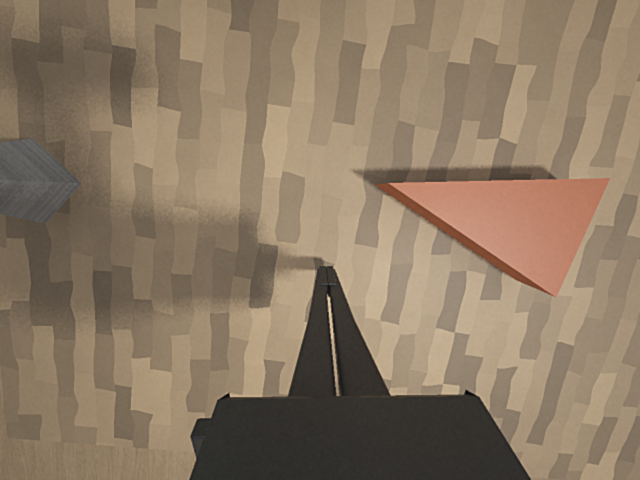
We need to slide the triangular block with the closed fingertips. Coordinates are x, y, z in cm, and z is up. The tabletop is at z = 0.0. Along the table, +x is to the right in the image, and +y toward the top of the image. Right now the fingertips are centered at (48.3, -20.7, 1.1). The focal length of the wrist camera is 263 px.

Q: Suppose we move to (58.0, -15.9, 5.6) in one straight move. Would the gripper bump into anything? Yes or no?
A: No
